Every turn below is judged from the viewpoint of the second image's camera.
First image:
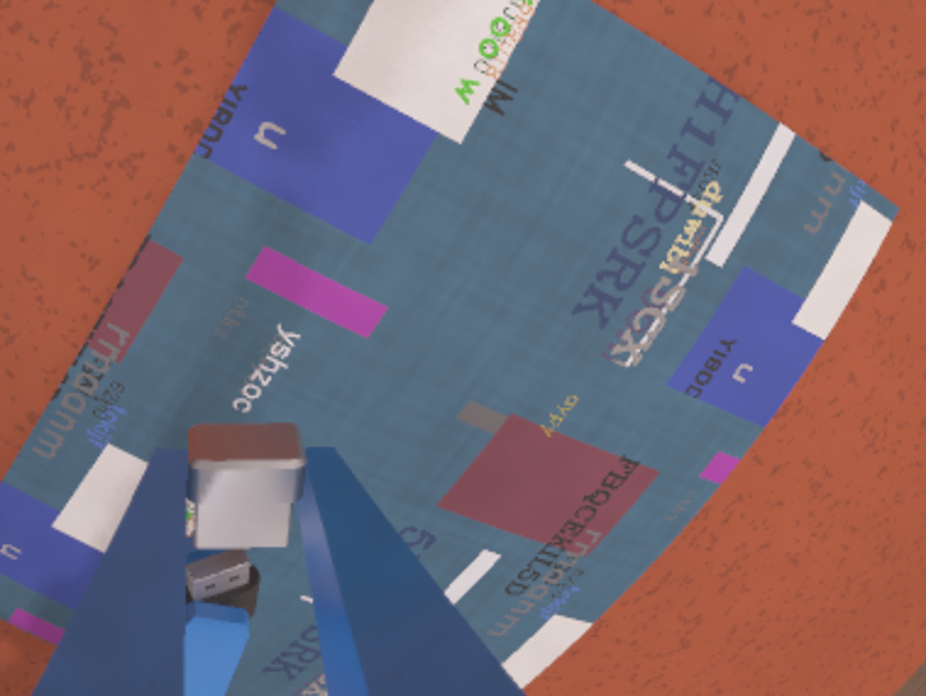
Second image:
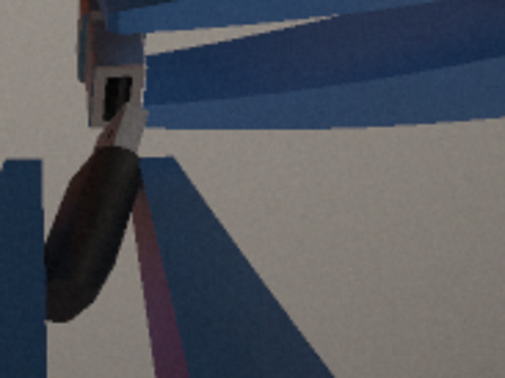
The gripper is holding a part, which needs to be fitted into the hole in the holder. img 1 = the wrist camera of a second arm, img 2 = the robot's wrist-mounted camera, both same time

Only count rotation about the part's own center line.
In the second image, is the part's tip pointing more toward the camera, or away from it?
Away
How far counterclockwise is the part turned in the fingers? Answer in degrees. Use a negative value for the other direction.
-21
